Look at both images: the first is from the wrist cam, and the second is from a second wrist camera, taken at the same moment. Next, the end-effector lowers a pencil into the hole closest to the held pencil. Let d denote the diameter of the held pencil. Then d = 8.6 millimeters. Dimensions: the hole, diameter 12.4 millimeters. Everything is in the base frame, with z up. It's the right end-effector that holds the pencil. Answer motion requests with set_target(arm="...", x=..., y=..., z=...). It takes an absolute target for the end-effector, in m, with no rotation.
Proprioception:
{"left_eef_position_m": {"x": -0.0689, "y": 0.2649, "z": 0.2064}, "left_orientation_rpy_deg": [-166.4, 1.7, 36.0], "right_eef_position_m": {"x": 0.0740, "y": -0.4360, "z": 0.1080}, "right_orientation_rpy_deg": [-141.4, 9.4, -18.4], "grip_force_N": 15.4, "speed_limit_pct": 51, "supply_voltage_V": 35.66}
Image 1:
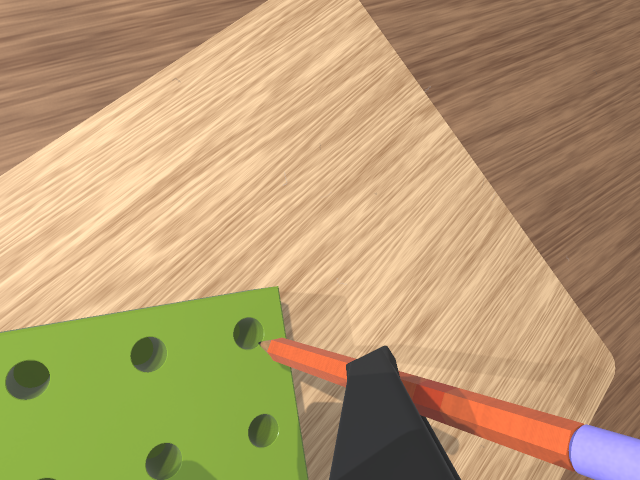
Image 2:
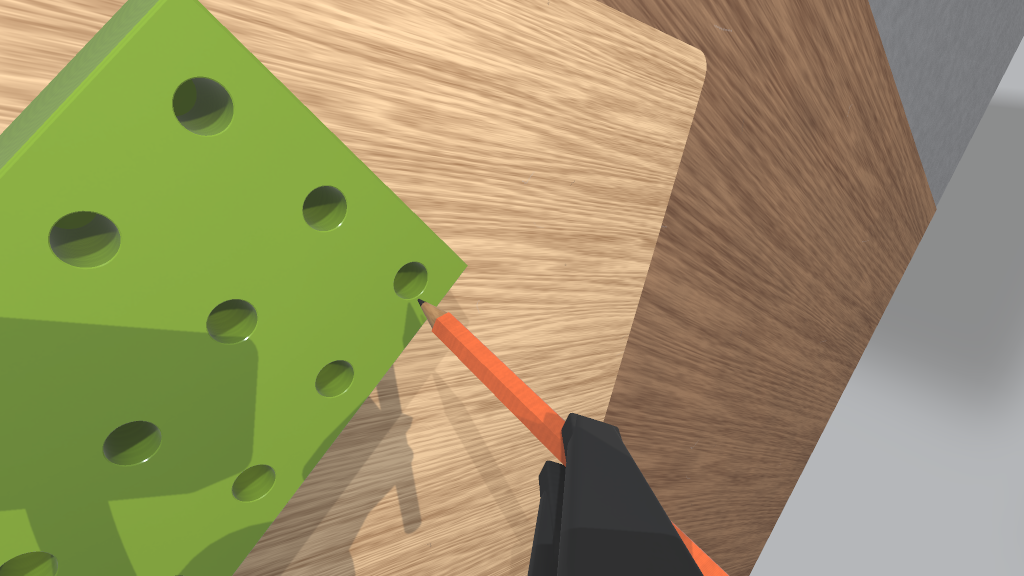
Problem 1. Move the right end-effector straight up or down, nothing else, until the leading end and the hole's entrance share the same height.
set_target(arm="right", x=0.0740, y=-0.4360, z=0.1009)

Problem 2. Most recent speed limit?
51%
